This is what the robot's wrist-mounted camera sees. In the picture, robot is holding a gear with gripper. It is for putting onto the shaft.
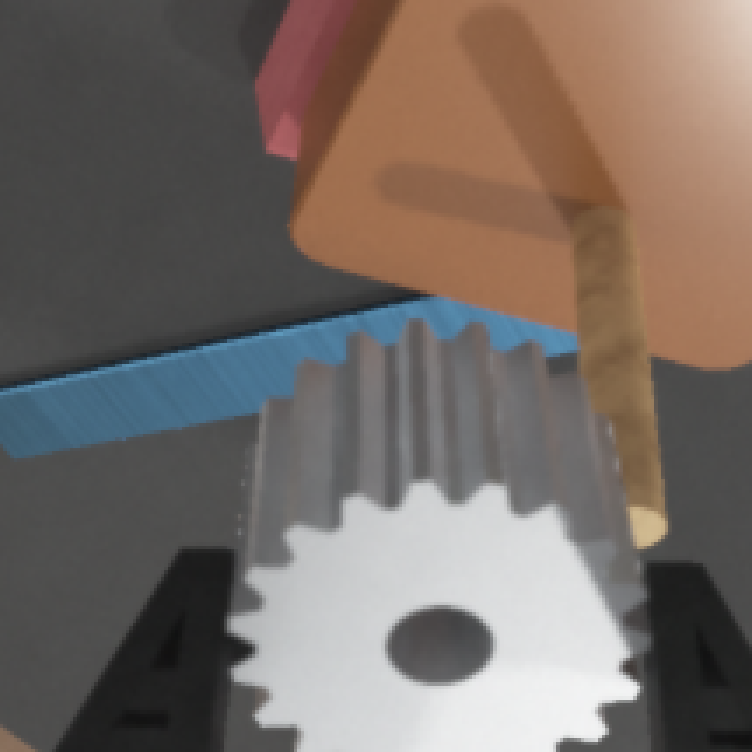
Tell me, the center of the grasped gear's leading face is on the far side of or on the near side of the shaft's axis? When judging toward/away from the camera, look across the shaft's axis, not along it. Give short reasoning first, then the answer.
Leading end at (431, 470), shaft at (628, 528)
Gap along the axis ≈ 14.8 mm
Pushed straight on, it lands at (434, 339)
Its miss has a component of 191.1 px to the near side
Scale that way ≈ 5.71 px/mm
Offset = 191.1 / 5.71 = 33.5 mm
=> Near side

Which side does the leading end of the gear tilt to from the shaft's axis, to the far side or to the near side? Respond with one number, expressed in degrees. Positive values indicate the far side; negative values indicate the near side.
15

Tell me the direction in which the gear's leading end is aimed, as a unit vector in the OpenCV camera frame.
[-0.01, -0.43, 0.90]

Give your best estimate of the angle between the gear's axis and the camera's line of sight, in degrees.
41°

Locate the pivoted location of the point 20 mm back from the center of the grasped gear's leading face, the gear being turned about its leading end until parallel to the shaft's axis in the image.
(426, 683)

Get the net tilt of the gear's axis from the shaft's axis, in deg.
15°
